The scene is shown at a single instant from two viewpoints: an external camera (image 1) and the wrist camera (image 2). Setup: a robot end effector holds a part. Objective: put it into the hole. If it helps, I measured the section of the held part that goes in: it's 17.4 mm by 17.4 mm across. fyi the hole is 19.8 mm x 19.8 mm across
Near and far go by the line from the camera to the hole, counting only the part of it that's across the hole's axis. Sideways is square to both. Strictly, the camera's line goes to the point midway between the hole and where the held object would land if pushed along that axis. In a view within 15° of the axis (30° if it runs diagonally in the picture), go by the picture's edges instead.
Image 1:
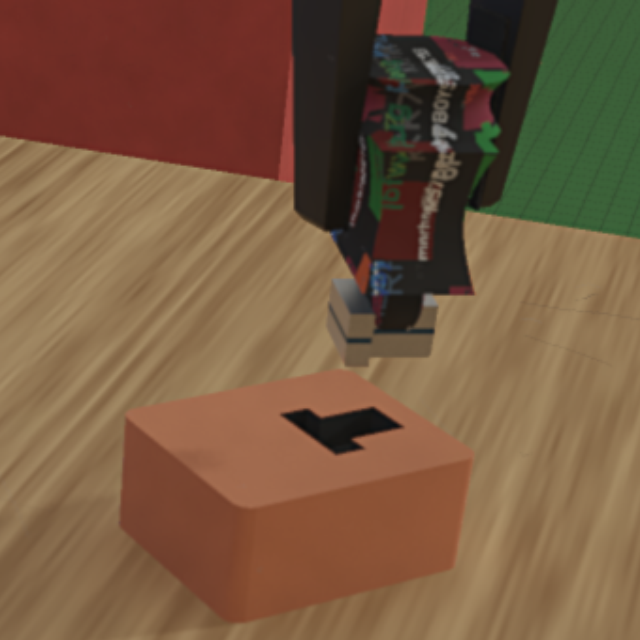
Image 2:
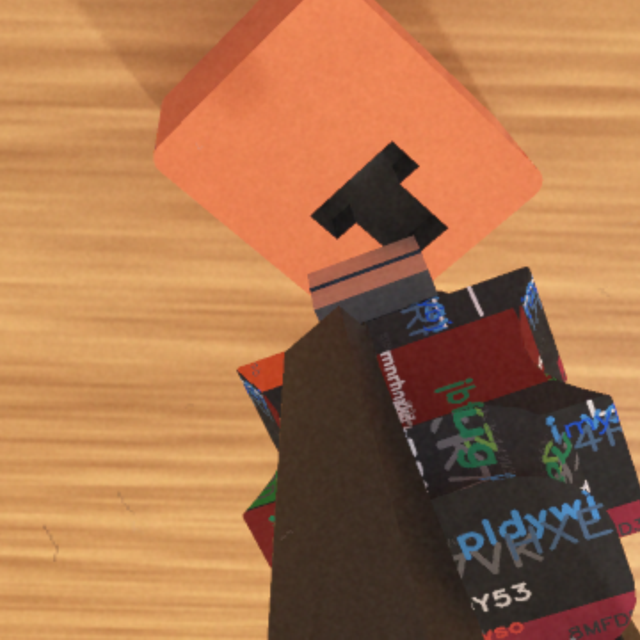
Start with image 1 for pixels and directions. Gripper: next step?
Twist the part 24 degrees counterclockwise, as seen from its tail end. Shift the part 4.0 mm left and 5.6 mm away from the camera. Then guide it straight in.
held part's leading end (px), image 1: (379, 349)
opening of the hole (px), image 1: (348, 425)
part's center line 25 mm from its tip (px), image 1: (397, 219)
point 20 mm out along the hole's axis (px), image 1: (361, 329)
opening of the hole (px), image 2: (388, 213)
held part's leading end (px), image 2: (377, 296)
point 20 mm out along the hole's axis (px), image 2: (413, 275)
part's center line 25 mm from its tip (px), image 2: (411, 404)
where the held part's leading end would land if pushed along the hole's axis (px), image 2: (359, 236)
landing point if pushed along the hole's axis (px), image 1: (367, 440)
